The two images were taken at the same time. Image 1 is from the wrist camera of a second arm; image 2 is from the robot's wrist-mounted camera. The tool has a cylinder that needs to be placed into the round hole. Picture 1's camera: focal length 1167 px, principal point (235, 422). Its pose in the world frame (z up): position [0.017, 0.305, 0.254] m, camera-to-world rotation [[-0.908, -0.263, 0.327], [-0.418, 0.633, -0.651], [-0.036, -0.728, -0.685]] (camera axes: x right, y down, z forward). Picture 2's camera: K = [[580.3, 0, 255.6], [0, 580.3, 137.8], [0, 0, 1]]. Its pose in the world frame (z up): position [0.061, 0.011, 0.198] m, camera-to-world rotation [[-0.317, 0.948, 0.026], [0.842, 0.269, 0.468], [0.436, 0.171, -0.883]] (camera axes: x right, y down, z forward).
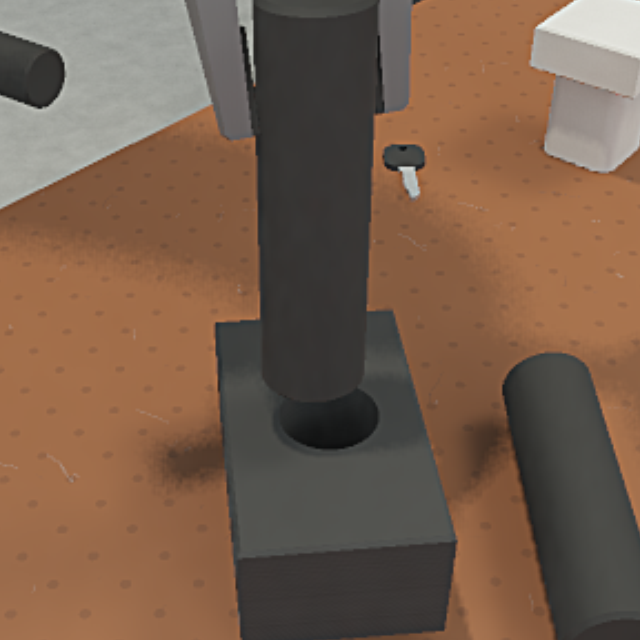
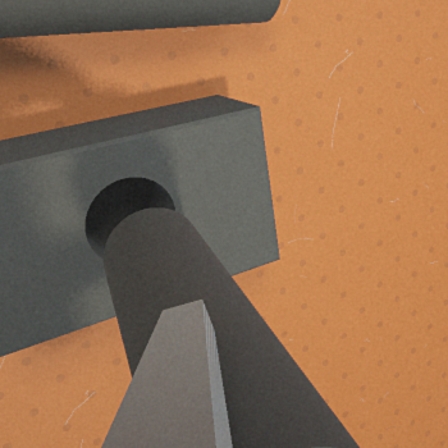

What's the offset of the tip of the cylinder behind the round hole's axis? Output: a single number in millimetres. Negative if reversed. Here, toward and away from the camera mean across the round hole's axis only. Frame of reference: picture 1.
-1.8
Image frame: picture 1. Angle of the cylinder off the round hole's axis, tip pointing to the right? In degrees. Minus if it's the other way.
0
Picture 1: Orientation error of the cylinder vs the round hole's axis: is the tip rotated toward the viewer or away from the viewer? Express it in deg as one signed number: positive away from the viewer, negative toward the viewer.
-6
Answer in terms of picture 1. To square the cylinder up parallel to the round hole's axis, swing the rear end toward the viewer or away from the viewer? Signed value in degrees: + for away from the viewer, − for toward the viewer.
-6
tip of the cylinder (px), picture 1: (312, 375)
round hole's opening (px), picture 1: (328, 414)
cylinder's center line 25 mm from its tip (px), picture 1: (313, 299)
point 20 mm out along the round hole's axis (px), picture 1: (330, 362)
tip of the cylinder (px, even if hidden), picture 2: (152, 252)
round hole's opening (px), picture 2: (132, 221)
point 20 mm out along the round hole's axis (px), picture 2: (149, 242)
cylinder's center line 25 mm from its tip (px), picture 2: (169, 288)
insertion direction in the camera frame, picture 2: [-0.44, -0.17, 0.88]
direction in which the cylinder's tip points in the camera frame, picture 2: [-0.34, -0.18, 0.92]
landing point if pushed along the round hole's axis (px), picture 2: (138, 235)
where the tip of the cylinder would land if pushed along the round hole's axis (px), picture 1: (312, 418)
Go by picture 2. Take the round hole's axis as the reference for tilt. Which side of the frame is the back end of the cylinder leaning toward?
Left
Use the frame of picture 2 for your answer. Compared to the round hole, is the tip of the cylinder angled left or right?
Right.
